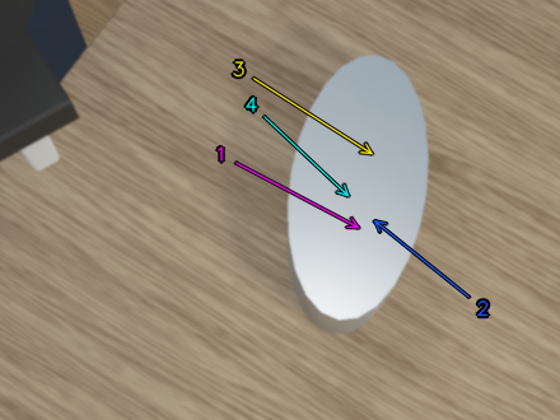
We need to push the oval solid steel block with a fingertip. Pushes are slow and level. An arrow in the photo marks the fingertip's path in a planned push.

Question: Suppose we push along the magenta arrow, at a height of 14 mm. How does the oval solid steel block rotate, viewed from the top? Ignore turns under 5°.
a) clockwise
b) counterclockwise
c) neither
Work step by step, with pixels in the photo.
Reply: The push goes from (236, 163) to (358, 227).
In the photo, it goes mostly right.
The center of mass is at (355, 194).
The push's line passes below the center of mass.
Pushing right, below the center of mass, turns it counterclockwise.
Answer: b
